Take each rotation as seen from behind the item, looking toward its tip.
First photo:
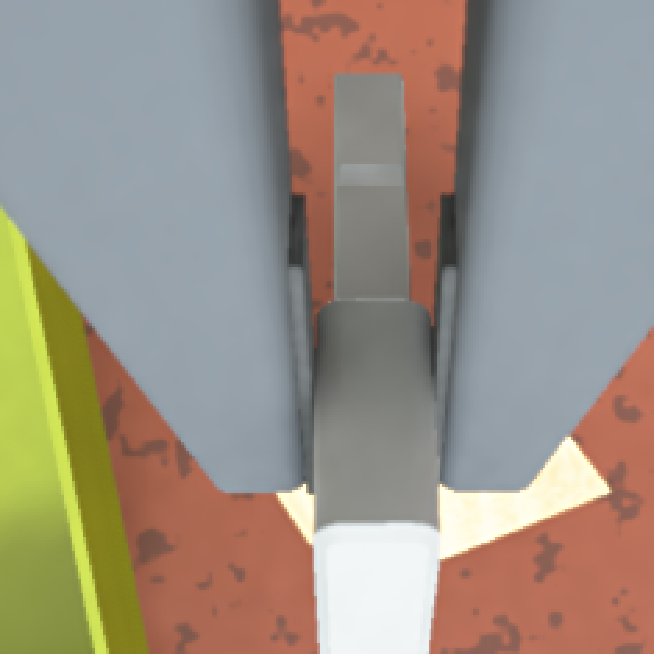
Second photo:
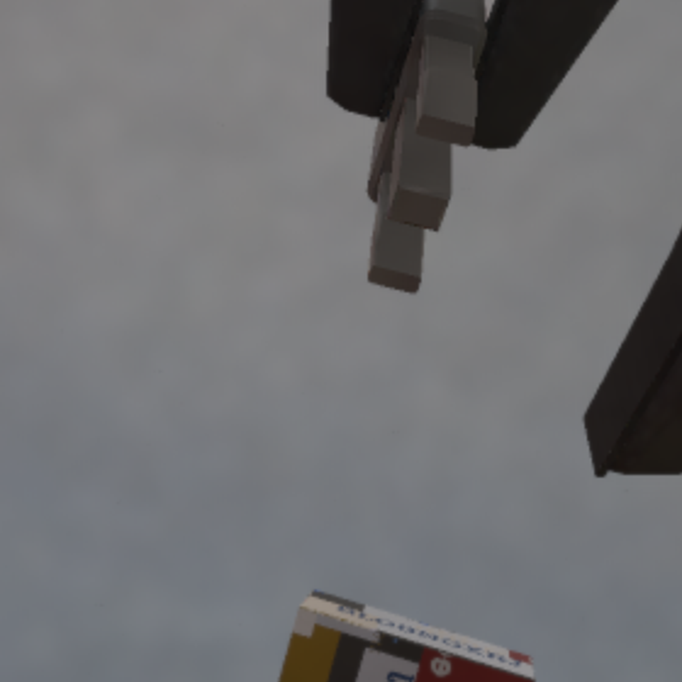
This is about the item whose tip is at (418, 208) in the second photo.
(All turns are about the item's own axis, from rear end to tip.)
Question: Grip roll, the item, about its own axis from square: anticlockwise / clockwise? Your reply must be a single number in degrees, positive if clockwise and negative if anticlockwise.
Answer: 0.7
